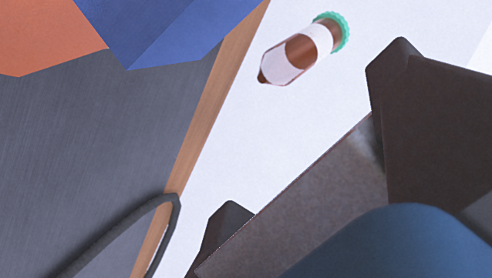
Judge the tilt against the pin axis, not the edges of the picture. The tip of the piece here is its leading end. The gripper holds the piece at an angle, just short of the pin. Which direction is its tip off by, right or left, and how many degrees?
Left, 6 degrees
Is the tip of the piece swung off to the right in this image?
No.
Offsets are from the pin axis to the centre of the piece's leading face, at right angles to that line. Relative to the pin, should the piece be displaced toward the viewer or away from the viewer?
Away from the viewer
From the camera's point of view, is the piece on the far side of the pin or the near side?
The near side
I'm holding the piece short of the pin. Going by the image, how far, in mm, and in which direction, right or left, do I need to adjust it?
1.4 mm, right
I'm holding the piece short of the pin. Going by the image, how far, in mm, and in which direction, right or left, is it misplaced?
1.4 mm, left
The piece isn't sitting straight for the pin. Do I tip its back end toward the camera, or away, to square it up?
Away
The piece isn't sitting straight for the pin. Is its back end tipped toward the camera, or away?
Toward
